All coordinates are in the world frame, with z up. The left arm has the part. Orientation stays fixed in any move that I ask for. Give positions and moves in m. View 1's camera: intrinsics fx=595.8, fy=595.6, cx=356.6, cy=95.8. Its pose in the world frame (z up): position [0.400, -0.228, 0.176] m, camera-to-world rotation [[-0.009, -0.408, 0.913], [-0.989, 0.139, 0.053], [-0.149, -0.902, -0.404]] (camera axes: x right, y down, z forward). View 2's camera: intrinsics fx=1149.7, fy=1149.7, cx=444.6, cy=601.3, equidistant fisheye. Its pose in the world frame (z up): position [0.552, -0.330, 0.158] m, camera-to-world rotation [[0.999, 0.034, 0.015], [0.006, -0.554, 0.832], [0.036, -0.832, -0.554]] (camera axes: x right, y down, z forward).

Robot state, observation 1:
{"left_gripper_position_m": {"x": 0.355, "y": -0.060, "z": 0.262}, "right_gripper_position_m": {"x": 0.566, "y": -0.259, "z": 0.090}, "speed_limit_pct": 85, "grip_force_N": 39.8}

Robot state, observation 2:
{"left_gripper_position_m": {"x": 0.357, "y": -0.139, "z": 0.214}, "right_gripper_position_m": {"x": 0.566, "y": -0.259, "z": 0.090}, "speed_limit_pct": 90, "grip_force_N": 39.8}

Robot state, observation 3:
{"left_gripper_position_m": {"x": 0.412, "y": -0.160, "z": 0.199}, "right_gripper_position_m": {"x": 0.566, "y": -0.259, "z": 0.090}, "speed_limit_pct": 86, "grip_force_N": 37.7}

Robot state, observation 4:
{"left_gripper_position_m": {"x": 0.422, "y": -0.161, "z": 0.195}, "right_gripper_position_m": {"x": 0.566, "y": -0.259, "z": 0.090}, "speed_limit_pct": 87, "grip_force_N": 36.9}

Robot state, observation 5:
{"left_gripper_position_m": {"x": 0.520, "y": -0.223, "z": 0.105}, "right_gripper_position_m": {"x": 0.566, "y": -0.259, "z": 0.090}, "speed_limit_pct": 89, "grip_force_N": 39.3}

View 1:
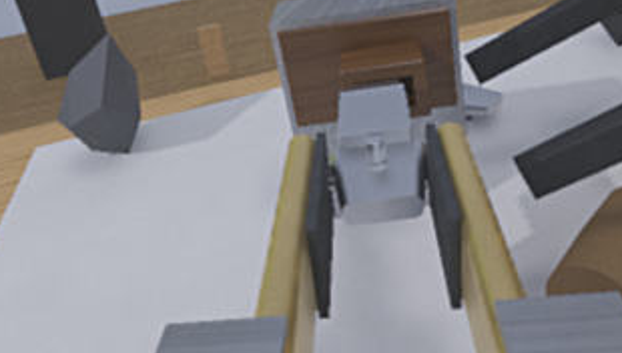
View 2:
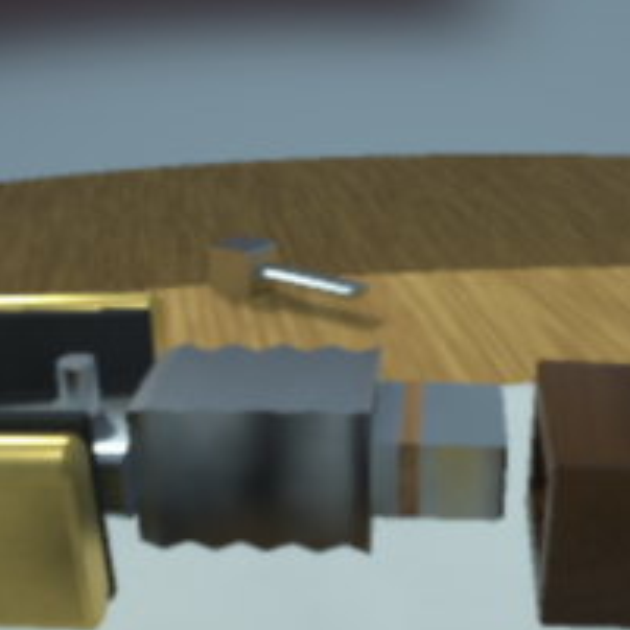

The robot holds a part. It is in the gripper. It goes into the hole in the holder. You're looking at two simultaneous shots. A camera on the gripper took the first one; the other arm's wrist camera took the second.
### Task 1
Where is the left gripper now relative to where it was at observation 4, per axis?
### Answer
{"x": 0.098, "y": -0.062, "z": -0.090}

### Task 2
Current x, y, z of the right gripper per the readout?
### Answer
{"x": 0.566, "y": -0.259, "z": 0.090}
